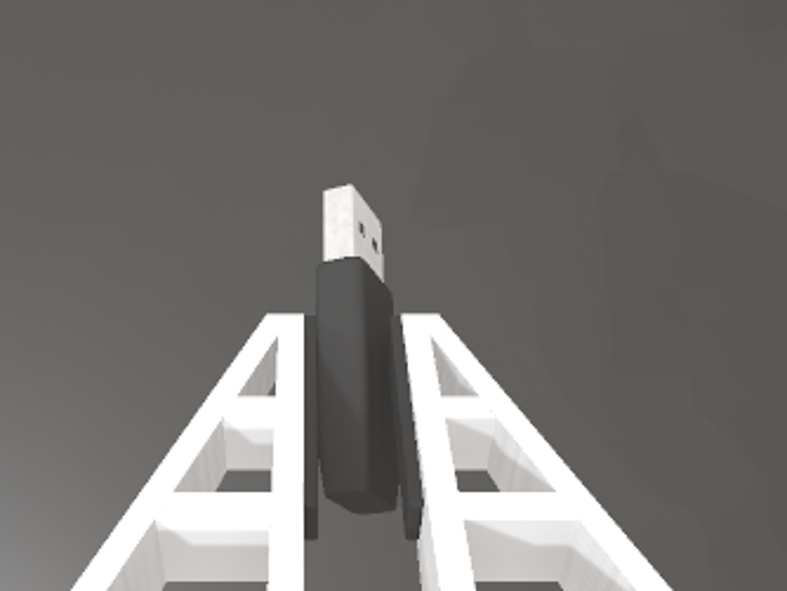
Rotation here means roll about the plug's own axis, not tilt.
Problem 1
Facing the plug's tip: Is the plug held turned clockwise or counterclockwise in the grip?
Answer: clockwise

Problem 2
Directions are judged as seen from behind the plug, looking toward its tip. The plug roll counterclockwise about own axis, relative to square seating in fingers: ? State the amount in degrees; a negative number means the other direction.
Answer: 24.2

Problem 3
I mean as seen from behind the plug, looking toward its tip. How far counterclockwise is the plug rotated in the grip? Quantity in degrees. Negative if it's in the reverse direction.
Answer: 24.2

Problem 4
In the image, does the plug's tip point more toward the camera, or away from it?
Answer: away
